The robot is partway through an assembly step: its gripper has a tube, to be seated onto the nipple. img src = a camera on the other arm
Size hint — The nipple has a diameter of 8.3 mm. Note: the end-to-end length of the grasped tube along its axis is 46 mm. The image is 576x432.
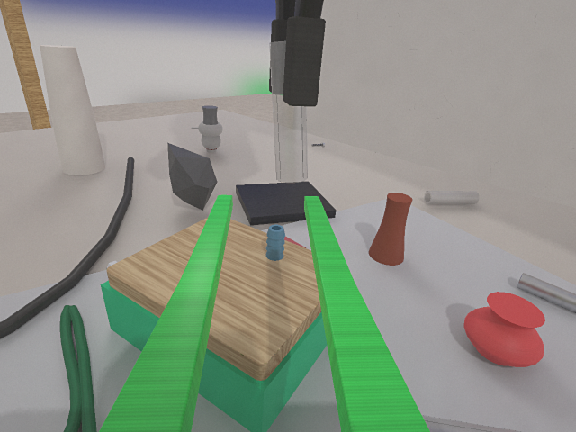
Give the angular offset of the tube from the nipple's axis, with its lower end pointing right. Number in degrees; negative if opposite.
6
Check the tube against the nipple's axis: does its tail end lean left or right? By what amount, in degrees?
left, 6°
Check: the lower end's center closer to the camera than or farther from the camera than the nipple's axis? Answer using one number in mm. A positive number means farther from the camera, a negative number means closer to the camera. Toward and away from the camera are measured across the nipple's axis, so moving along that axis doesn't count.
-8
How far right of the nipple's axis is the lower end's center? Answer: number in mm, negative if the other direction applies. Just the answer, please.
5
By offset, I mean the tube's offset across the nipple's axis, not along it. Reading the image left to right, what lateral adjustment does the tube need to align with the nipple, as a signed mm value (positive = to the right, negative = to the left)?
-5 mm
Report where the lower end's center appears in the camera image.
(292, 178)
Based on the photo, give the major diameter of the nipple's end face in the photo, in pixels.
15 px
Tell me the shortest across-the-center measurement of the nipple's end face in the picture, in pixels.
7 px
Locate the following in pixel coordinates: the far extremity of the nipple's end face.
(276, 224)
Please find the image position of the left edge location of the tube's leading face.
(276, 179)
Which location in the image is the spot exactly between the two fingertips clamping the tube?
(290, 98)
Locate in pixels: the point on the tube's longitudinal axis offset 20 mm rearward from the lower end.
(290, 123)
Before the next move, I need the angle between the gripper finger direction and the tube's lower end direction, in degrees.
7°
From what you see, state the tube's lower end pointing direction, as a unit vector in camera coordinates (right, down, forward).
[0.04, 0.92, 0.39]
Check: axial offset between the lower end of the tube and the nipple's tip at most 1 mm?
no
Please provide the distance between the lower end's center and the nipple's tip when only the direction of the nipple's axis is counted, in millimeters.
26 mm
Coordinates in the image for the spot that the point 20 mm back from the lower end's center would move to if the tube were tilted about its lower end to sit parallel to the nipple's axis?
(296, 124)
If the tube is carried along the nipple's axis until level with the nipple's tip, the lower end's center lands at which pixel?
(287, 238)
